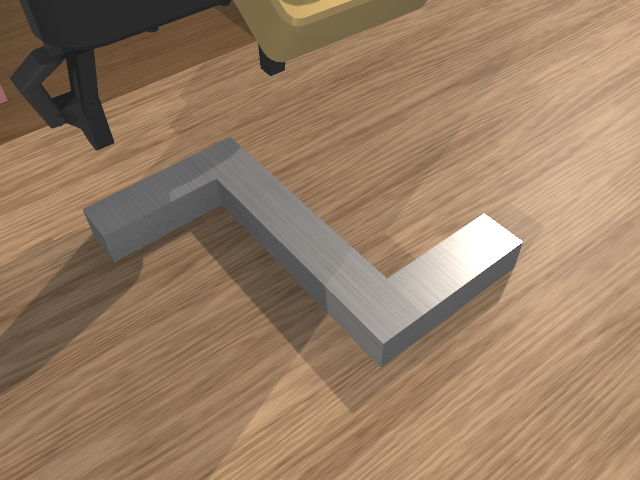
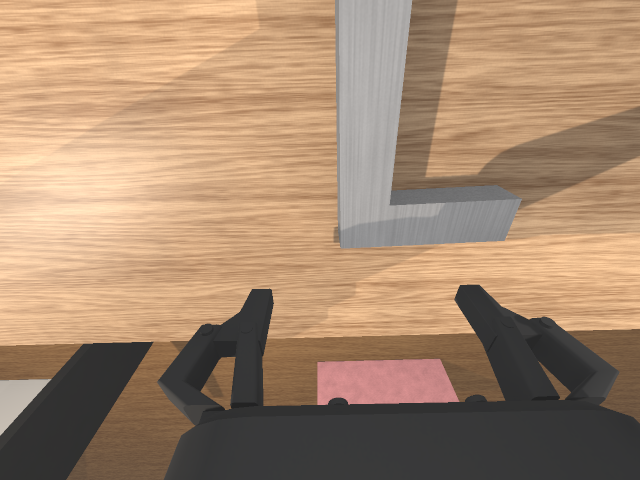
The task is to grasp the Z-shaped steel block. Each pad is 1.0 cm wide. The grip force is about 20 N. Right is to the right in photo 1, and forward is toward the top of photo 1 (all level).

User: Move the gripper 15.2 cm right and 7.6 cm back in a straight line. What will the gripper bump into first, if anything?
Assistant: Nothing
